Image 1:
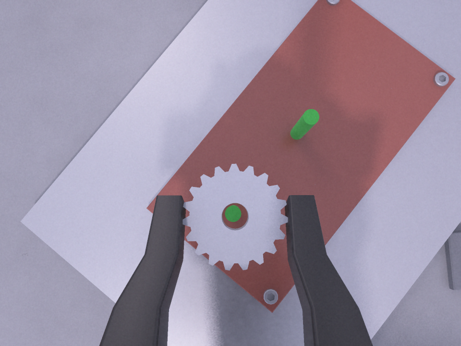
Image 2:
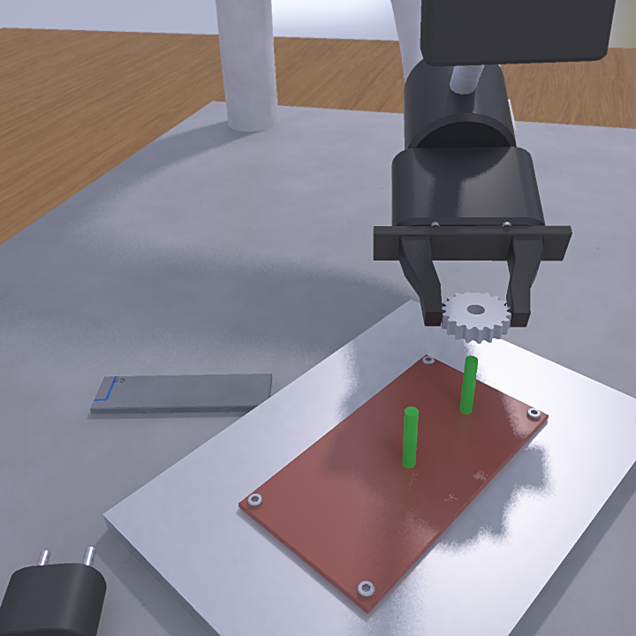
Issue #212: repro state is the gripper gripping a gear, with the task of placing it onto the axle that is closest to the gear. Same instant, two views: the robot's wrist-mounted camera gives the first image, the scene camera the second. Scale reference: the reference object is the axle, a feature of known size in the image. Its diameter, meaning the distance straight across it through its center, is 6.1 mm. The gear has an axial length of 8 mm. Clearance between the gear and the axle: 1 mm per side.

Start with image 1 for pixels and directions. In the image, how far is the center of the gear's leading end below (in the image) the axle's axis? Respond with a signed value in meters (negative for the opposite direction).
0.0000
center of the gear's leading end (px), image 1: (235, 215)
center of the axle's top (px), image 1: (233, 213)
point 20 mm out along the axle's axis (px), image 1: (232, 215)
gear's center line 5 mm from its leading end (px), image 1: (235, 216)
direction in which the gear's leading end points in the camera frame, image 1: [0.01, 0.09, 1.00]
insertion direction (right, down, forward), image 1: [0.01, 0.08, 1.00]
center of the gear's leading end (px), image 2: (474, 323)
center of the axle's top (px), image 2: (471, 359)
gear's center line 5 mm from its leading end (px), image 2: (475, 314)
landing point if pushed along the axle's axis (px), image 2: (470, 359)
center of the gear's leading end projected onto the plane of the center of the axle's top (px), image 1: (235, 213)
